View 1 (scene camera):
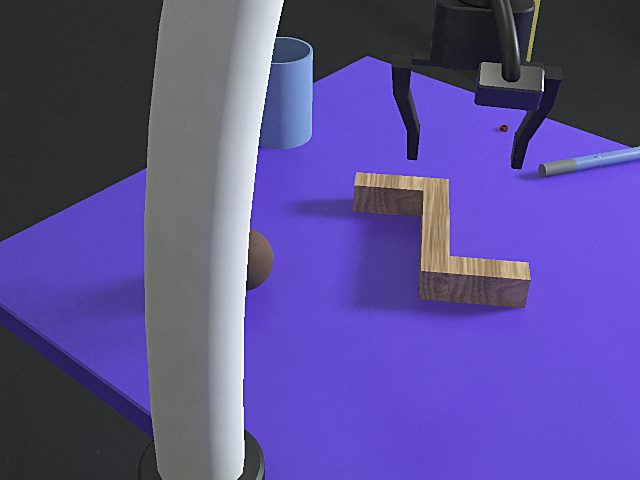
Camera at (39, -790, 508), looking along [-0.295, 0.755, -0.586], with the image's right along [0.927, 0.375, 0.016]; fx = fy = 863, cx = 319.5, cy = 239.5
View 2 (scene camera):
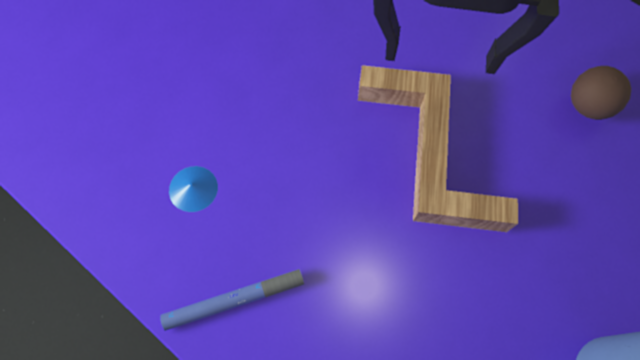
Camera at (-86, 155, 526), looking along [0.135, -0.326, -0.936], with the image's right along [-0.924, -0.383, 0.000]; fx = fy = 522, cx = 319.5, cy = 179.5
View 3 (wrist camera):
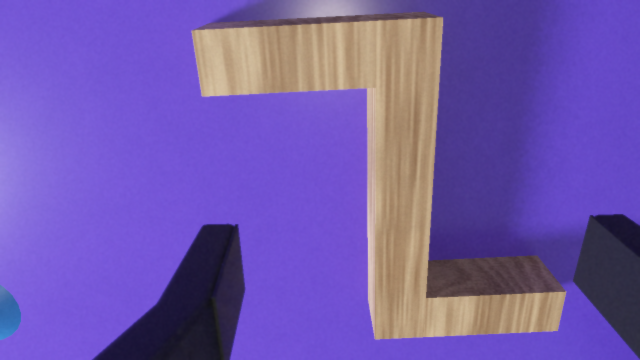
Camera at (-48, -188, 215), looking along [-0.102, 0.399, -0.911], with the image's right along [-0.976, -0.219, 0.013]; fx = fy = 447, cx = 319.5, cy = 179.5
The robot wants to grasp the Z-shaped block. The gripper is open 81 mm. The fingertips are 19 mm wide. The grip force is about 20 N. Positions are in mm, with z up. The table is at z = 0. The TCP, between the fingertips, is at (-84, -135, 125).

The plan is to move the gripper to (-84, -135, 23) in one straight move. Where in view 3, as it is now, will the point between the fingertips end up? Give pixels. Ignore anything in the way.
(366, 125)

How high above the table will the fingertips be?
23 mm

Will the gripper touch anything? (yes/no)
no

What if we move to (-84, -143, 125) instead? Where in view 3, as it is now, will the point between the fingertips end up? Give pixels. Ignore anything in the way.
(422, 223)

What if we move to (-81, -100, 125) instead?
(362, 356)

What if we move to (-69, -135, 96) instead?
(345, 189)

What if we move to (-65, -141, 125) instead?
(343, 215)
